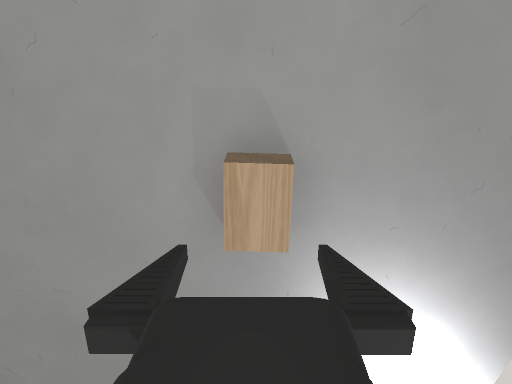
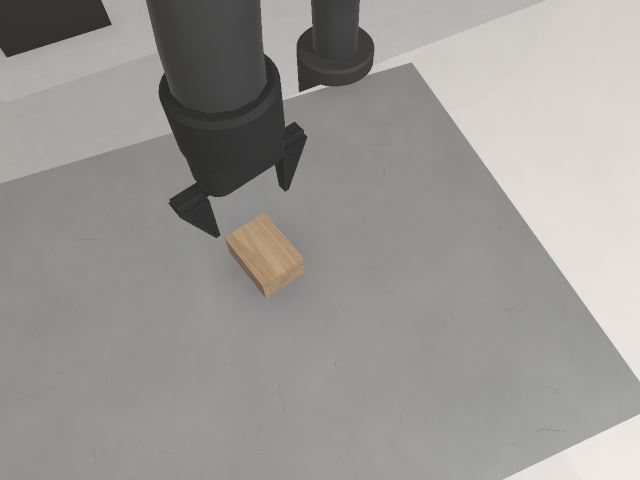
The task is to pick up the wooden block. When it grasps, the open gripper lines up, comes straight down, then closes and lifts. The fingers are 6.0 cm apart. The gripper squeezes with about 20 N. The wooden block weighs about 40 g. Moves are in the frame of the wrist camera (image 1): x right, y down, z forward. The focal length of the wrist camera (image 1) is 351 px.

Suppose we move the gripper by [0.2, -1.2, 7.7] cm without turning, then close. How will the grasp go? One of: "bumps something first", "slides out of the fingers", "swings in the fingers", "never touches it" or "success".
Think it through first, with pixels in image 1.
Open fingertips: [212, 214] and [300, 214]
Their height above the table: 1.0 cm
Way in: clear.
The fingers overlap it by 1.8 cm from their tips.
Width at the pads: 4.1 cm
Once gripped, the pads press on it head-on.
Weight: about 40 g
Center of mass: [257, 201], 1.1 cm horizontally from the middle of where it's gripped
The pads can hold that.
Answer: success
